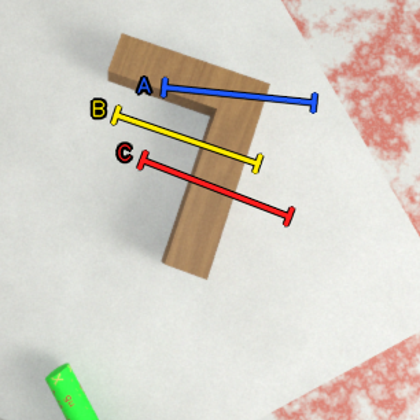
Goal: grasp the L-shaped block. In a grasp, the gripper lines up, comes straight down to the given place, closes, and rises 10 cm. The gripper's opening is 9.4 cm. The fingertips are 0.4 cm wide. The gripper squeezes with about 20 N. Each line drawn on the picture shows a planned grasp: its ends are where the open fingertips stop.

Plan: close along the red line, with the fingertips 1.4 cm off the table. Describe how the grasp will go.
It's held firmly, and lifts cleanly.
